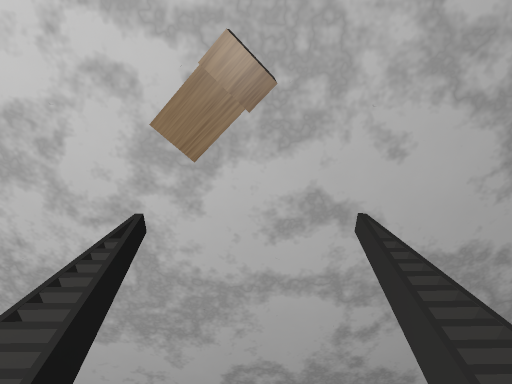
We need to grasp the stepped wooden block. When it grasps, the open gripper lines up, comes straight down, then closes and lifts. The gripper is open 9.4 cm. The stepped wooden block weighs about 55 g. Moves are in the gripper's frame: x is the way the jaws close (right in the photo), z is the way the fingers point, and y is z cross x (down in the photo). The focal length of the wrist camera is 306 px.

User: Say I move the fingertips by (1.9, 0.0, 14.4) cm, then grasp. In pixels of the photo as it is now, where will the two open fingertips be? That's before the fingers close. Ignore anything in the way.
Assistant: (218, 130) and (327, 131)

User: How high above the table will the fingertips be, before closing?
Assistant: 1.4 cm

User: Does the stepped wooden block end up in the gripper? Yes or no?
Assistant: No

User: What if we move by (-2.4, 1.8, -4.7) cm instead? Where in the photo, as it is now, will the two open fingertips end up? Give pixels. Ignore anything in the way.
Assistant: (37, 346) and (318, 344)

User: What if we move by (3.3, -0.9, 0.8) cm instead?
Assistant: (220, 197) and (425, 197)

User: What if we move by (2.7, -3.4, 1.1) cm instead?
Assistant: (203, 140) and (422, 140)

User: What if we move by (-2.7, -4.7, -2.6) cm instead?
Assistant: (3, 138) and (318, 139)

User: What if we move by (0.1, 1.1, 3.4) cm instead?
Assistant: (167, 205) and (335, 205)

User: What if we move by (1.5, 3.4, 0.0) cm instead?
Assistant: (186, 280) and (375, 279)

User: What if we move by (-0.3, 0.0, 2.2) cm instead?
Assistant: (152, 198) and (336, 198)

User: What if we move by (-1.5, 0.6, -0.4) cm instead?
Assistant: (110, 238) and (323, 237)
